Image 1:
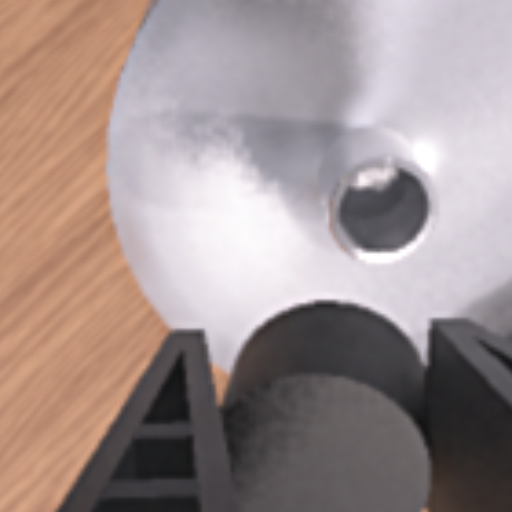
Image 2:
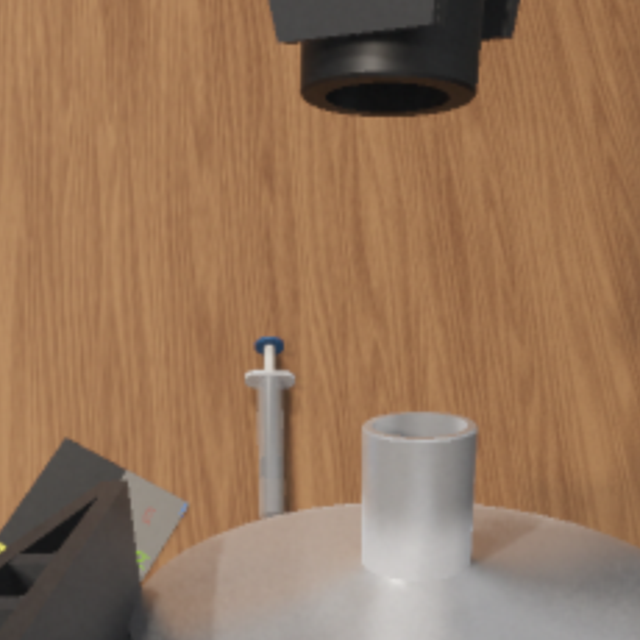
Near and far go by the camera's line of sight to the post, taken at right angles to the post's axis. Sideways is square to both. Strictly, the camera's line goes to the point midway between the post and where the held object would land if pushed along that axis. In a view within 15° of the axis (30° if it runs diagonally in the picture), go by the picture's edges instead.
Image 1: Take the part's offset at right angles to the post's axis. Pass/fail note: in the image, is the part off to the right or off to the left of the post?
Off to the left
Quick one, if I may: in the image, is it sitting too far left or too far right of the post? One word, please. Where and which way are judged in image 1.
left
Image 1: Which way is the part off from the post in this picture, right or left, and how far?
Left, 9 mm
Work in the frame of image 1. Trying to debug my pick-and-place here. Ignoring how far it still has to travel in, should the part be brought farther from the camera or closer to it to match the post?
Closer
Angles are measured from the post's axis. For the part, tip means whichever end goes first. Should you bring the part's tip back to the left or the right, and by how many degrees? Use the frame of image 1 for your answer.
The left, 8°
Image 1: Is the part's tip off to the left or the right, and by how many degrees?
The right, 8°
